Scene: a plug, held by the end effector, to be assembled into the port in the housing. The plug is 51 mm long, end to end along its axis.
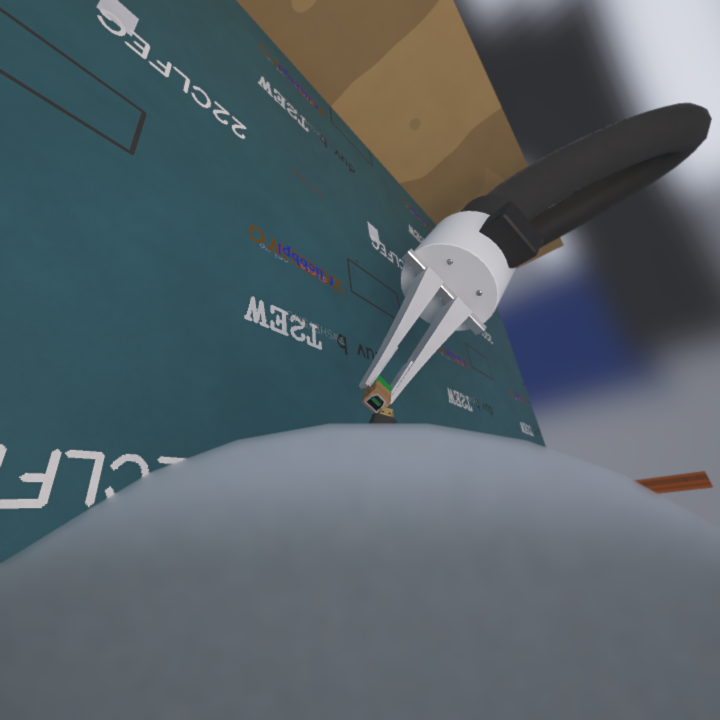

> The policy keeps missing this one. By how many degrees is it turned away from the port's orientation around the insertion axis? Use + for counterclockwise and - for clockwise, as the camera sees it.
33.9°
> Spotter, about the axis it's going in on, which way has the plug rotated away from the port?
Counterclockwise
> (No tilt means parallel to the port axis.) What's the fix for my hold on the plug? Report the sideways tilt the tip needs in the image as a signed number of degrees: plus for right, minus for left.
-5.2°
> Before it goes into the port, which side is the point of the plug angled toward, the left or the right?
It's angled toward the right.
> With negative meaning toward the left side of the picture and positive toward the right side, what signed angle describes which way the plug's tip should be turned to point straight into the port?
-5.2°
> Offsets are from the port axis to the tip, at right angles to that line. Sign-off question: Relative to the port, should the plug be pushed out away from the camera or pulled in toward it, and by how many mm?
Out away from the camera, 4 mm
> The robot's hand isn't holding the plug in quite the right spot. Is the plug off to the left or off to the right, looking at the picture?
It's off to the right.
